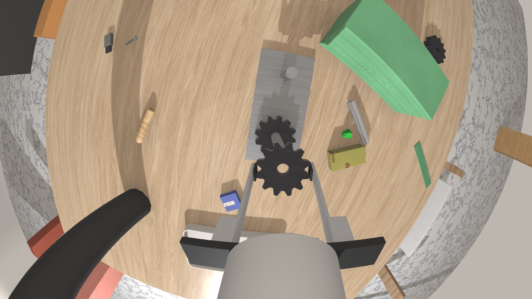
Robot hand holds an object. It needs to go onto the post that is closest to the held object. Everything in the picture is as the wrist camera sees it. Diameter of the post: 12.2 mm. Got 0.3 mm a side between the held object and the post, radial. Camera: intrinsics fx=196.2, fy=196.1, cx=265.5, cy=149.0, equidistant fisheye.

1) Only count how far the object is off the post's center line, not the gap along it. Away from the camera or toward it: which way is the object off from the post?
away

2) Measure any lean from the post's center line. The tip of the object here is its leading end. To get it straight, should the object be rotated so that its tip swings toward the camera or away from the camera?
Toward the camera
